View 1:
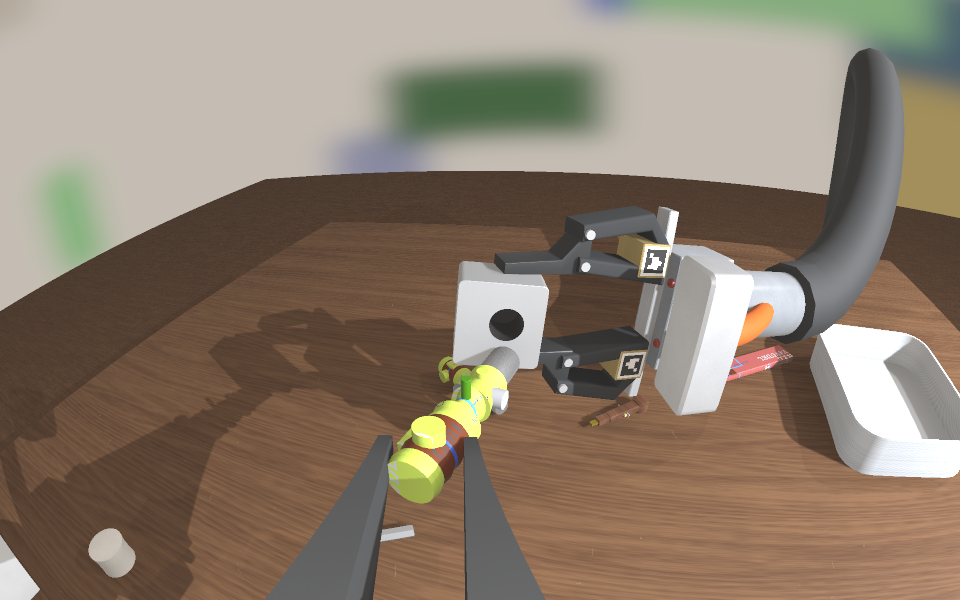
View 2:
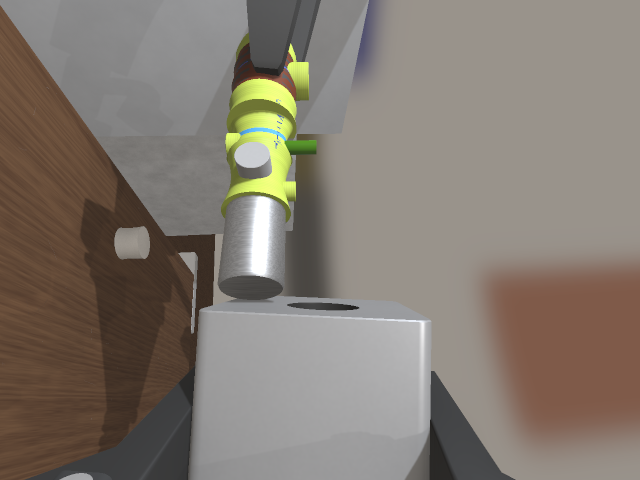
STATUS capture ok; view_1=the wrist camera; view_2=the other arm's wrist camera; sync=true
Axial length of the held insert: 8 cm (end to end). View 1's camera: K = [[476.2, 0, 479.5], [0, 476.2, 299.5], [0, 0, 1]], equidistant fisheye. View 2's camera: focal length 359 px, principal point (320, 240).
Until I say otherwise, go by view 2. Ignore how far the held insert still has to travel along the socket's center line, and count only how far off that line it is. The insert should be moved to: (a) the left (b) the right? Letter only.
b
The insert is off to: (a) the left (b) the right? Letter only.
a
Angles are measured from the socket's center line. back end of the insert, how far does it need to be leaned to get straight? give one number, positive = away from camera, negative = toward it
-26.0°
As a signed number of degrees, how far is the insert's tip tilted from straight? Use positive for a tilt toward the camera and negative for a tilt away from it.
+26.0°
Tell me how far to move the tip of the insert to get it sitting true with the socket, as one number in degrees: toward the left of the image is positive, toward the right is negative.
1.9°
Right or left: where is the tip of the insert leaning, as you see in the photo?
right
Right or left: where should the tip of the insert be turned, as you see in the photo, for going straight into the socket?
left
